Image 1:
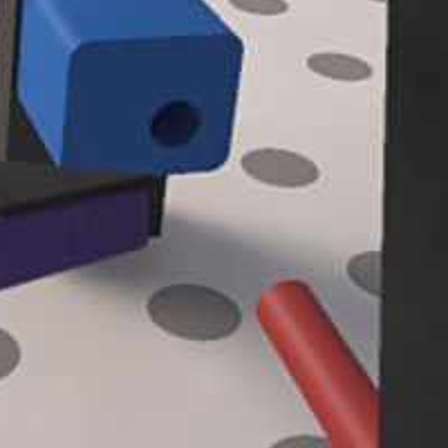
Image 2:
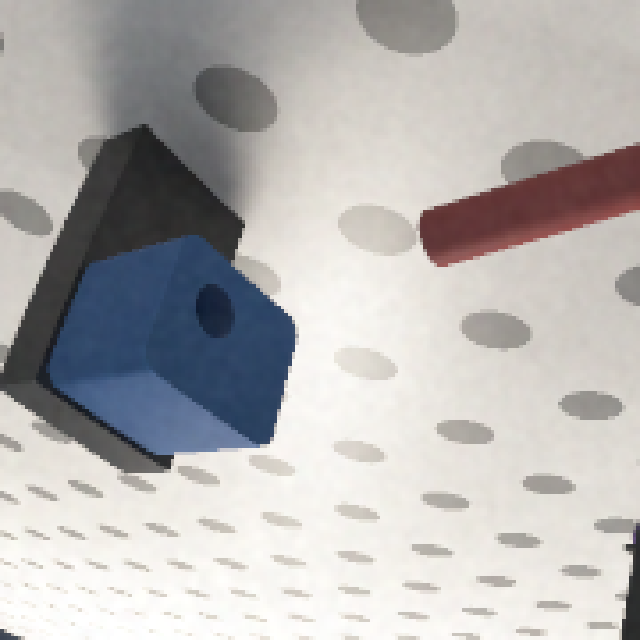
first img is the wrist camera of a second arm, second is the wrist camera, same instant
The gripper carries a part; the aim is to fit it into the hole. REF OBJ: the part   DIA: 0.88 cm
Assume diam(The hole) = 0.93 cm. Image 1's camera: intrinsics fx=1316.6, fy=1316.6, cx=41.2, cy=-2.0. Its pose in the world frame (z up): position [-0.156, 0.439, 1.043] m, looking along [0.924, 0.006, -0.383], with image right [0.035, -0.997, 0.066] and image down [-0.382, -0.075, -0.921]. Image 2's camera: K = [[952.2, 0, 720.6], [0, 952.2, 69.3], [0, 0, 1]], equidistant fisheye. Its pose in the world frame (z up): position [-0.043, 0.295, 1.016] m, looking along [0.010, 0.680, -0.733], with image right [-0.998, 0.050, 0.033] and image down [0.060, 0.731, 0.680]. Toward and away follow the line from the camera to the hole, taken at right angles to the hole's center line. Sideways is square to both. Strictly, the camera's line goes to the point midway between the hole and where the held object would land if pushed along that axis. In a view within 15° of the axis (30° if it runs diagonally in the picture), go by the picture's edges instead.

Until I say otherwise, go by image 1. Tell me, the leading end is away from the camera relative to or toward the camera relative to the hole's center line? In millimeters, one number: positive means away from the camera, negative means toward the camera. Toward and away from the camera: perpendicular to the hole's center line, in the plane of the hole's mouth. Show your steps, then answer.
Image 1: leading end at (283, 304), hole at (175, 124)
Image 2: leading end at (434, 238), hole at (215, 311)
Let g be the gap along the axis, d the offset away from image 1's camera, and s the offset to the right in image 1
s ≈ -3.0 mm
In image 1 it looks 29.5 mm out along the axis: 0.58 g + 0.81 d + 0.01 s = 29.5
In image 2 it looks -3.5 mm across the axis (down is positive): -1.0 d - 0.07 s = -3.5
Solving: g = 45.7 mm, d = 3.7 mm
So: 3.7
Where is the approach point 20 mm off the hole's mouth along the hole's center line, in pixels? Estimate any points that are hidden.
(220, 184)
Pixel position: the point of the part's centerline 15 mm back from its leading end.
(330, 377)
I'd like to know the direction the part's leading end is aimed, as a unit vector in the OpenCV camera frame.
[-0.25, -0.44, 0.86]
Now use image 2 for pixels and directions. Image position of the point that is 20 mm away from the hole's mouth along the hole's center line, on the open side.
(299, 293)
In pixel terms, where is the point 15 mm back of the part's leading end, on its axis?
(523, 211)
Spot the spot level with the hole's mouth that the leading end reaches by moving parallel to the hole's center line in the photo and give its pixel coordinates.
(223, 288)
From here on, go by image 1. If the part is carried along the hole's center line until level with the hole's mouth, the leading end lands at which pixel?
(171, 148)
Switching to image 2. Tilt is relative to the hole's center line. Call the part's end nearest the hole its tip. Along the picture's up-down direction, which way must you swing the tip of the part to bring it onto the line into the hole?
Upward
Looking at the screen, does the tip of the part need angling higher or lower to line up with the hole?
Higher
